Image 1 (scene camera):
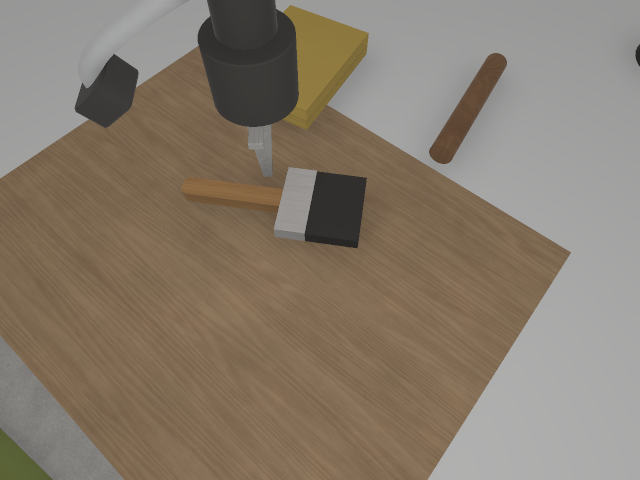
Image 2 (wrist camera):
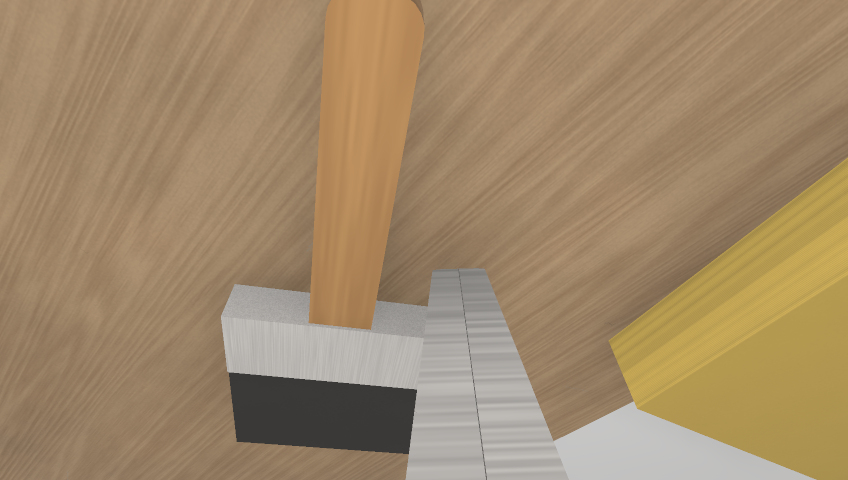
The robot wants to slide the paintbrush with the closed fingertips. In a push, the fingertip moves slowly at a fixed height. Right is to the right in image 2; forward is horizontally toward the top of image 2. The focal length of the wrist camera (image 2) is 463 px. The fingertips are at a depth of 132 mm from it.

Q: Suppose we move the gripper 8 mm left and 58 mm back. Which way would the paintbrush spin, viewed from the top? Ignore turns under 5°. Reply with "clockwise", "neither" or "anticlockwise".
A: clockwise

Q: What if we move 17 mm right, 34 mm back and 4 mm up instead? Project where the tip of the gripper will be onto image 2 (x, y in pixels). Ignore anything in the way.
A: (507, 362)
